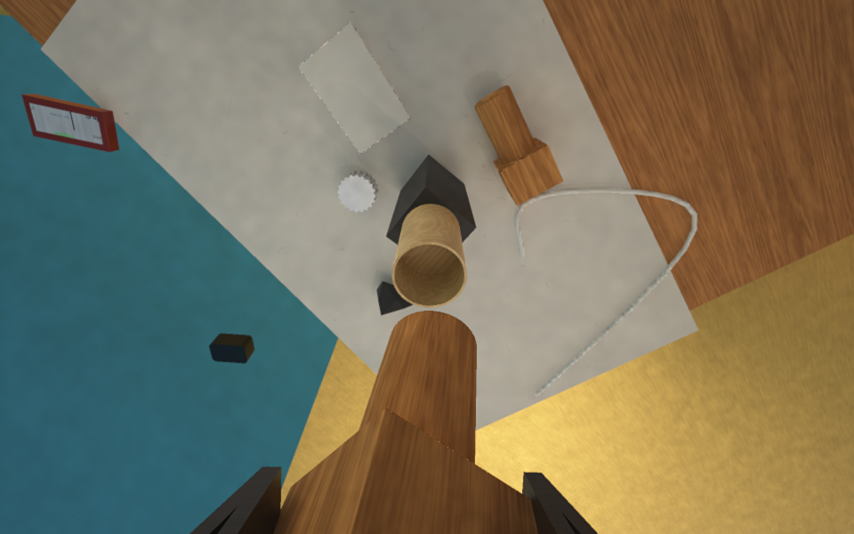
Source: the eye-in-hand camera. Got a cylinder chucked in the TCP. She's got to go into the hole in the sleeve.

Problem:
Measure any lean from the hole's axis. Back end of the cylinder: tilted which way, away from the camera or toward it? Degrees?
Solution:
Away from the camera, 2°
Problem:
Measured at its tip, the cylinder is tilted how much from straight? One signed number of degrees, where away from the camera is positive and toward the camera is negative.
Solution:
-2°
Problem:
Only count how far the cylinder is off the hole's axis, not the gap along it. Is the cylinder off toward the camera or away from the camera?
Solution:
toward the camera
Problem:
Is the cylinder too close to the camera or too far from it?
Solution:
Too close
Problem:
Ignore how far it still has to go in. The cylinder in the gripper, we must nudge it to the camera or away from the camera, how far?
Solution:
Away from the camera, 7.0 mm.
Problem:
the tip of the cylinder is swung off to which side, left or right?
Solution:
right
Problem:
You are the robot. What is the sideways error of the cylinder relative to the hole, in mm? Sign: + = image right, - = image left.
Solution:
+2.2 mm
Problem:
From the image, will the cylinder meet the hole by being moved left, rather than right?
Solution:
Yes
